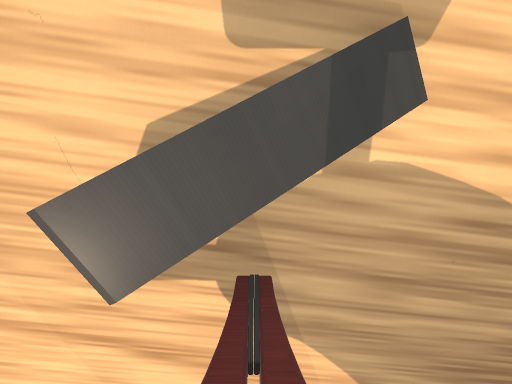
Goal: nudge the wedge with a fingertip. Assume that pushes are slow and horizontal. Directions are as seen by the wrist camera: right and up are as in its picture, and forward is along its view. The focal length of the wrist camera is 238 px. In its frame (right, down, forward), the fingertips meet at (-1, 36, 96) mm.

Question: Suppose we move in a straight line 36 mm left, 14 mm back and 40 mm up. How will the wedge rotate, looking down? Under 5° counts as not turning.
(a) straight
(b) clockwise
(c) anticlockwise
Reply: b

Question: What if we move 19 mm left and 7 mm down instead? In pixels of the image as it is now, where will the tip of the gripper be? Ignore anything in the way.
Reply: (206, 299)

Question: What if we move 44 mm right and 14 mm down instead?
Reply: (362, 315)

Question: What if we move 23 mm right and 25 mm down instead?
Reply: (309, 343)
